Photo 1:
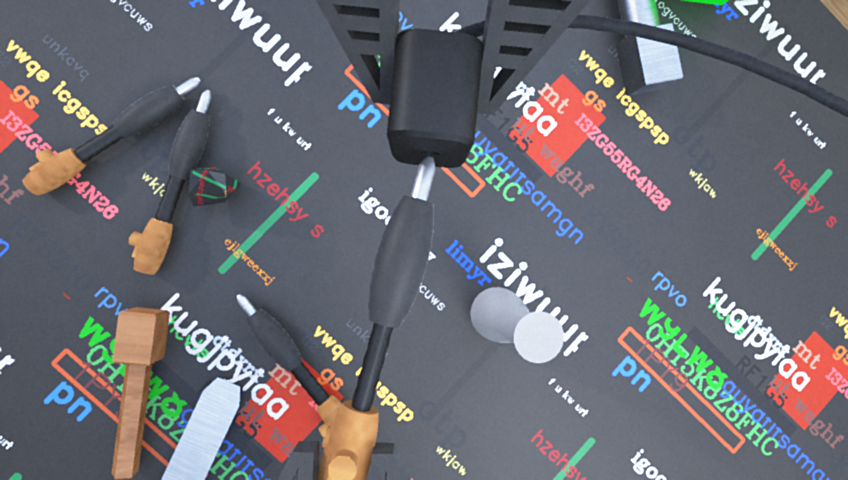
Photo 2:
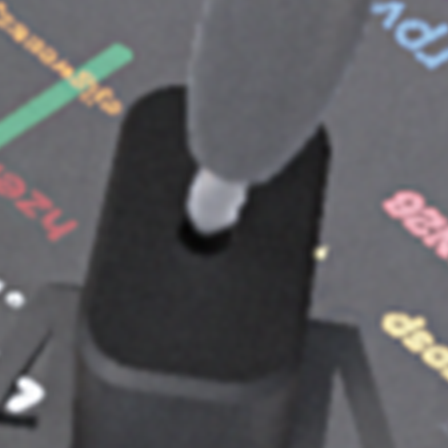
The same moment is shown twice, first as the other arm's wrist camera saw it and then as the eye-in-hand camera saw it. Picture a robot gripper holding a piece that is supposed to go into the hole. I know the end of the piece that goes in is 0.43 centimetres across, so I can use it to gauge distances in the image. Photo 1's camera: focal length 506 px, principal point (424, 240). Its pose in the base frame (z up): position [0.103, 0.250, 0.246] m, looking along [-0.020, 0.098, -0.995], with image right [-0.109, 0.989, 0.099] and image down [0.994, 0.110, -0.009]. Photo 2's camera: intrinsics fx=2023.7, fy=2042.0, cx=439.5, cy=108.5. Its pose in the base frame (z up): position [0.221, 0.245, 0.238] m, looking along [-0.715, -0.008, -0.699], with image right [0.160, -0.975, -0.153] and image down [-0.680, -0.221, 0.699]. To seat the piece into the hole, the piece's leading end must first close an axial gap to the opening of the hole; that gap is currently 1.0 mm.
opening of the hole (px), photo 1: (430, 153)
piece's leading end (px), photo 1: (430, 157)
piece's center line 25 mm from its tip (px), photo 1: (403, 254)
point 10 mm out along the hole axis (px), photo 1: (426, 193)
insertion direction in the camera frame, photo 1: [0.10, -0.99, 0.04]
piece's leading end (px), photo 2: (205, 224)
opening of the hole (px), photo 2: (205, 232)
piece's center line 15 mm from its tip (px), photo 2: (246, 118)
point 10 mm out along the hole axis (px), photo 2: (212, 160)
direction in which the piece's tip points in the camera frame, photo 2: [-0.31, 0.63, 0.71]
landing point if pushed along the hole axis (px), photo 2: (205, 231)
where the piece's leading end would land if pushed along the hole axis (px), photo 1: (430, 153)

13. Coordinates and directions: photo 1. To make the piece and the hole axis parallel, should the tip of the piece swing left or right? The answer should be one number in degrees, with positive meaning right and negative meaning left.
-10

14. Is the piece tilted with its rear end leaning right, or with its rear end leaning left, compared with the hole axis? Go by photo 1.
left

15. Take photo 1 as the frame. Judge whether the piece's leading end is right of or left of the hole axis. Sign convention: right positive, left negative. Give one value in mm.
0.1

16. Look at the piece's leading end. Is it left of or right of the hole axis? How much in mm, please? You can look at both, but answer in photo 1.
0.1 mm right
